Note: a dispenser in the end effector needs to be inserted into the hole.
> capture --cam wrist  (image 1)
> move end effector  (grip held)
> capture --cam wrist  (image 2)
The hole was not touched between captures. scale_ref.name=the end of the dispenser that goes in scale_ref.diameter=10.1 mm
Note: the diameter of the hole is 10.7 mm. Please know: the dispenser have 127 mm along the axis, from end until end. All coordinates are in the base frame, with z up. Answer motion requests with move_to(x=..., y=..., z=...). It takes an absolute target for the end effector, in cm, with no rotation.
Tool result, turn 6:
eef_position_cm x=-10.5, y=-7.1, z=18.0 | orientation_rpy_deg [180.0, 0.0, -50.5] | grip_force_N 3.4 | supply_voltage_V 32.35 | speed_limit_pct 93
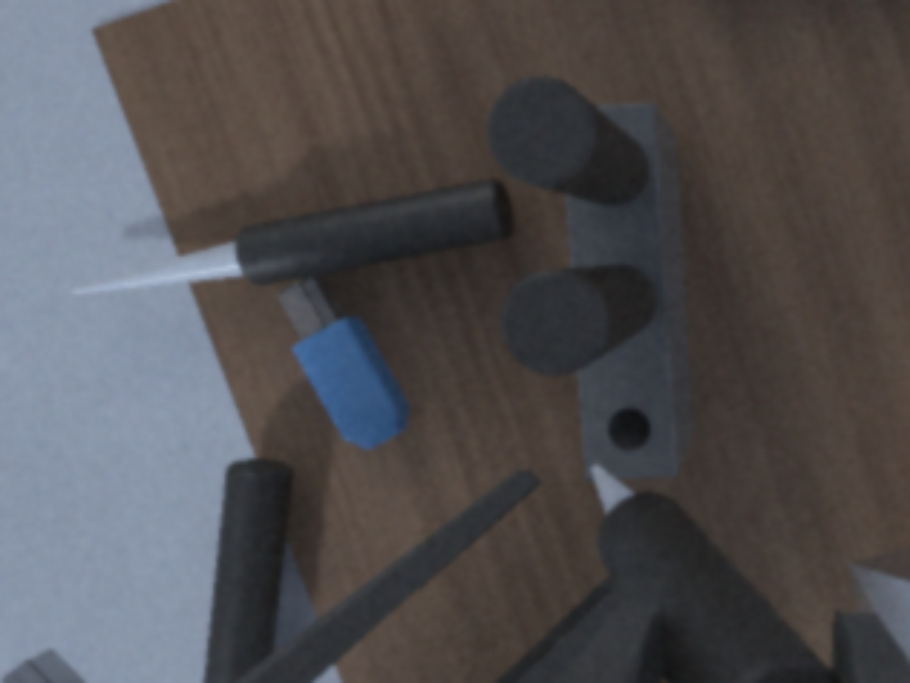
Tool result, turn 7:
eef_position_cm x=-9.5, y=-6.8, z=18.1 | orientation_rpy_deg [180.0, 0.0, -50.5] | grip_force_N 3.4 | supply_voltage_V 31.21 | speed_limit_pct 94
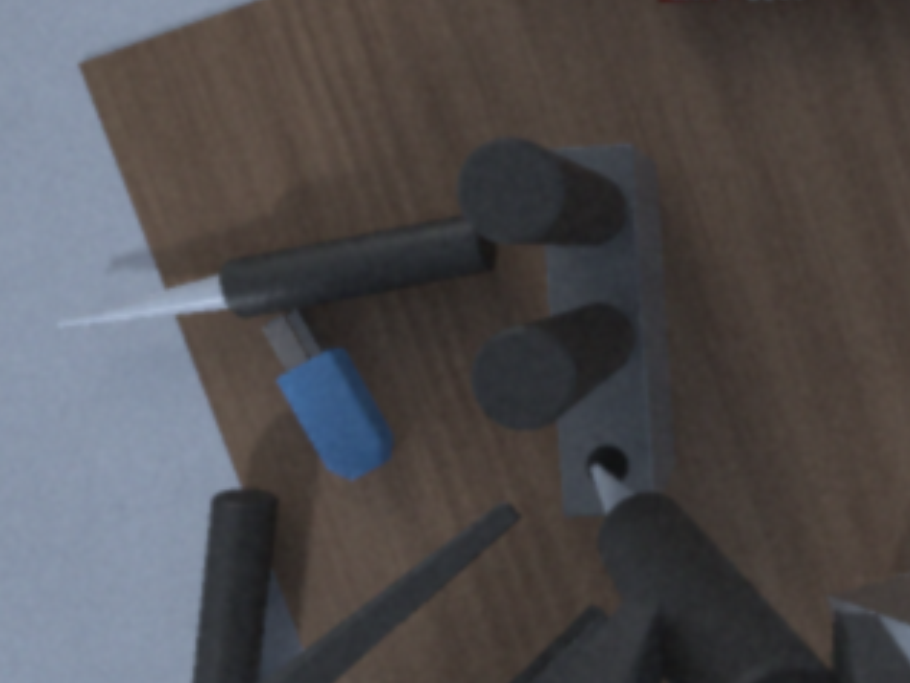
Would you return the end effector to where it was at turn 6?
move_to(x=-10.5, y=-7.1, z=18.0)

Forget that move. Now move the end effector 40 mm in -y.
move_to(x=-9.5, y=-10.8, z=18.1)
